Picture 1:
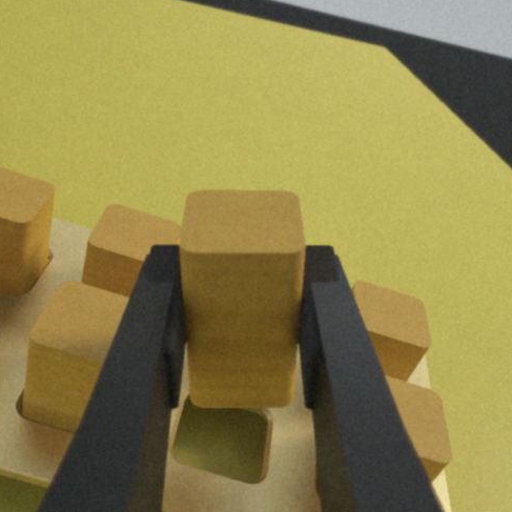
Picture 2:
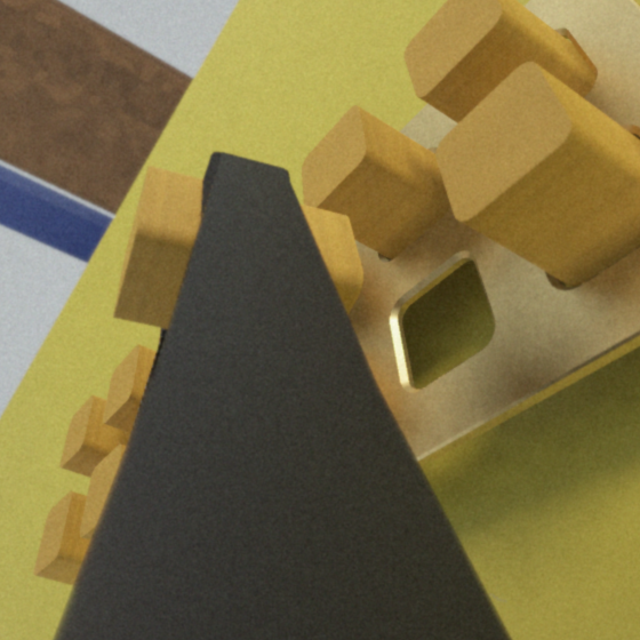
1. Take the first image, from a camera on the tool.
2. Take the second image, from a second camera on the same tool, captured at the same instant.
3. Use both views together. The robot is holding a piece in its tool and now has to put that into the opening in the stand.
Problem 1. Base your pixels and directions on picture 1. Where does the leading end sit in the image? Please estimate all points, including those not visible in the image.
[242, 369]
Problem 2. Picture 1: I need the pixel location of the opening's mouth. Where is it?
[223, 432]
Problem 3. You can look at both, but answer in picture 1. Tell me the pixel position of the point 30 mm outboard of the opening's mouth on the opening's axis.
[262, 341]
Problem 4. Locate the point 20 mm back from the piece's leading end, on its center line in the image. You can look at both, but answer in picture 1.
[242, 291]
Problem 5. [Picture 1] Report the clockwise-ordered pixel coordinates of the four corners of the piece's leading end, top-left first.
[195, 336], [288, 336], [294, 408], [189, 407]
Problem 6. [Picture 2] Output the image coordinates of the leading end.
[332, 287]
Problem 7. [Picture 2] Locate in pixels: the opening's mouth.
[437, 320]
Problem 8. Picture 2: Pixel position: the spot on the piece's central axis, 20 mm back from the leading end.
[221, 261]
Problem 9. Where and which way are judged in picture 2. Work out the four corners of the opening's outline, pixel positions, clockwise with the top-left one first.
[391, 308], [467, 248], [495, 335], [407, 394]
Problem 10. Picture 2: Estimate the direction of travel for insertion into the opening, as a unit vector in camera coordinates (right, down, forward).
[0.84, 0.42, 0.34]
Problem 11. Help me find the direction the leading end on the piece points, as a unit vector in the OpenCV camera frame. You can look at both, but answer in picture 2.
[0.96, 0.23, 0.17]
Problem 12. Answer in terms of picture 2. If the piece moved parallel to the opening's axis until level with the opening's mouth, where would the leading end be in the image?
[432, 337]
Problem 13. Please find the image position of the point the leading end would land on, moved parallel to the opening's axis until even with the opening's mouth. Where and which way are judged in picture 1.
[213, 439]
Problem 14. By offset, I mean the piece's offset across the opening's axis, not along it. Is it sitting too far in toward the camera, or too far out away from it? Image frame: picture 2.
Too far in toward the camera
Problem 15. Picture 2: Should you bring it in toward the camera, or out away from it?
Out away from it
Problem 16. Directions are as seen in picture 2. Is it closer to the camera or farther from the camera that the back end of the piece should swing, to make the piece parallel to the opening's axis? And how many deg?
9.4 degrees closer
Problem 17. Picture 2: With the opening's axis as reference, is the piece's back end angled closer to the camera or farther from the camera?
Farther
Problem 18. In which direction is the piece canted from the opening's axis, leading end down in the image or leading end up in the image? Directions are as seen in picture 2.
Up
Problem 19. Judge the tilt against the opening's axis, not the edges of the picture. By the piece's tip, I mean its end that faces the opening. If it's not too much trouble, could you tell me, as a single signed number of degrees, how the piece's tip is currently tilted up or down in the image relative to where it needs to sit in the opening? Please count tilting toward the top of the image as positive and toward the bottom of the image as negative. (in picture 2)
+12.8°
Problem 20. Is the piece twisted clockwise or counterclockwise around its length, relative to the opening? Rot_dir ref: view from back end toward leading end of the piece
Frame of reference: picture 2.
Counterclockwise
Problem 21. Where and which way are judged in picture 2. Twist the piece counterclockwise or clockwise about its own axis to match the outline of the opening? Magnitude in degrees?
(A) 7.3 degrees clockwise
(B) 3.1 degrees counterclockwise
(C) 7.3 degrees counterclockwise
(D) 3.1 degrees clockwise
A
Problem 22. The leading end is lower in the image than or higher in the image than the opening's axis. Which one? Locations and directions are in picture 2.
Lower
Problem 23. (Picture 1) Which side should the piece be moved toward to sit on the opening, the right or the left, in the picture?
right
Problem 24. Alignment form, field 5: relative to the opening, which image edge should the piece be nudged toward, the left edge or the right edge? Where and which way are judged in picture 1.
Right edge
